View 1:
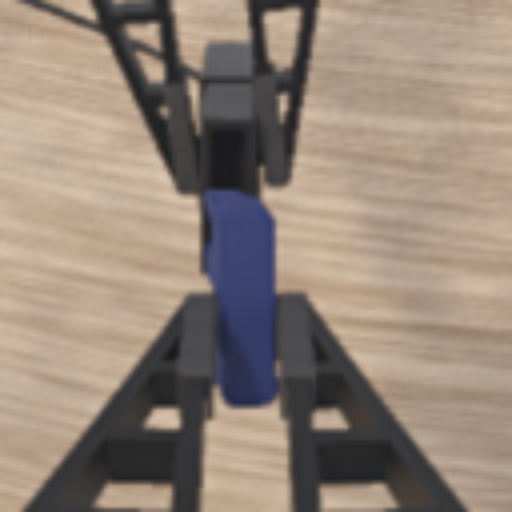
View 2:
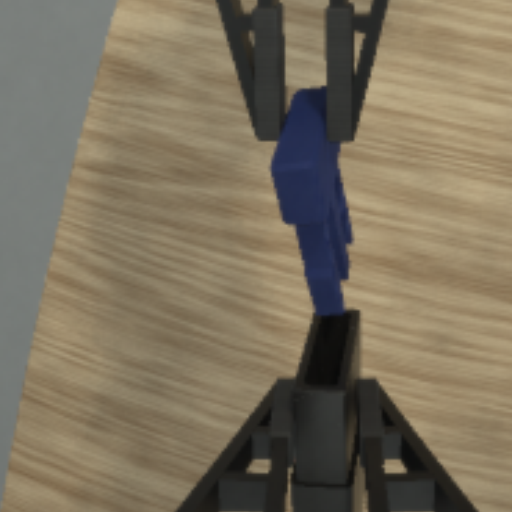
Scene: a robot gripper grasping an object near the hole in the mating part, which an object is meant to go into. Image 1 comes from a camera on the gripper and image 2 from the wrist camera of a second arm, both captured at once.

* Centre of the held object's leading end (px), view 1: (221, 258)
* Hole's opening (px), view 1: (228, 200)
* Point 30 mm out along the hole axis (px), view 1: (225, 258)
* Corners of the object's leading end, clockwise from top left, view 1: (204, 190), (236, 189), (238, 324), (206, 325)
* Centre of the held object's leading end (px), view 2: (335, 274)
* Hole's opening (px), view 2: (329, 346)
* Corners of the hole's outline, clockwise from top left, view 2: (322, 311), (351, 312), (337, 386), (302, 384)
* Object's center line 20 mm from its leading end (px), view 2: (320, 204)
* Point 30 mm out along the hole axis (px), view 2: (327, 232)
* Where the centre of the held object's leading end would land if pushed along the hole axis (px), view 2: (336, 332)
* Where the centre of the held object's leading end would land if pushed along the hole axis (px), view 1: (223, 227)
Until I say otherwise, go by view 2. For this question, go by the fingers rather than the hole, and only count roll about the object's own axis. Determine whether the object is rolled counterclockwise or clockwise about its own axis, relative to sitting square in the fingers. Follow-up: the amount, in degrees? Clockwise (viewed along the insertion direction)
0.8° counterclockwise
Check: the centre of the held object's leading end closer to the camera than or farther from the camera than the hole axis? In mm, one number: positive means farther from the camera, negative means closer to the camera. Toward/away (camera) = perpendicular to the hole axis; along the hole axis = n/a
6
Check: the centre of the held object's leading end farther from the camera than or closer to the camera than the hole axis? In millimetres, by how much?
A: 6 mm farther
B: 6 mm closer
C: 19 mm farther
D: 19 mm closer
A
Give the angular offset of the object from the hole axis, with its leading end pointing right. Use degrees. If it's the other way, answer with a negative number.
9.1
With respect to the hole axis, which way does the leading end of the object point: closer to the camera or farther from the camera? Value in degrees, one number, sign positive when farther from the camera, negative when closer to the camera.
10.7
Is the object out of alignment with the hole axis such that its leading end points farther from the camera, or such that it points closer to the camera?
Farther
